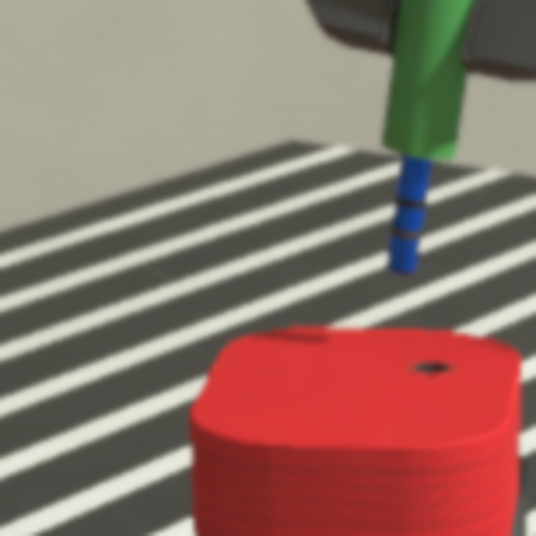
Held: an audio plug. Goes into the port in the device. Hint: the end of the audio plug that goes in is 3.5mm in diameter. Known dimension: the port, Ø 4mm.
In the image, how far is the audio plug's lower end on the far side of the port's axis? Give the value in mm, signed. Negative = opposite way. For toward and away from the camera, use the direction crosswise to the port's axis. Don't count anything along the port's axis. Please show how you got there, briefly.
Tip at (400, 271), port at (432, 368)
Gap along the axis ≈ 8.8 mm
Pushed straight in, it lands at (400, 346)
Its miss has a component of 21.3 px farther from the camera
Scale that way ≈ 2.5 px/mm
Offset = 21.3 / 2.5 = 8.5 mm
So: +8.5
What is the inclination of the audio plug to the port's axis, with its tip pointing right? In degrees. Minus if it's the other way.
-8
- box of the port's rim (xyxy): [414, 363, 449, 373]
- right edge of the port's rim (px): (449, 368)
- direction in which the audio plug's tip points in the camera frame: [-0.15, 0.88, 0.46]
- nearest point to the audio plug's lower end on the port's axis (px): (432, 291)
